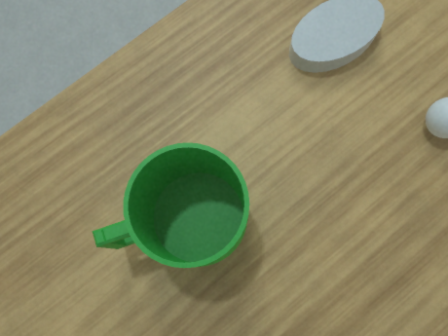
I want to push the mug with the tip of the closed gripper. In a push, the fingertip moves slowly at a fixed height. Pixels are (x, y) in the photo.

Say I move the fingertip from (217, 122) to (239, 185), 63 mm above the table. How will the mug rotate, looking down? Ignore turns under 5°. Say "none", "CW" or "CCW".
CW
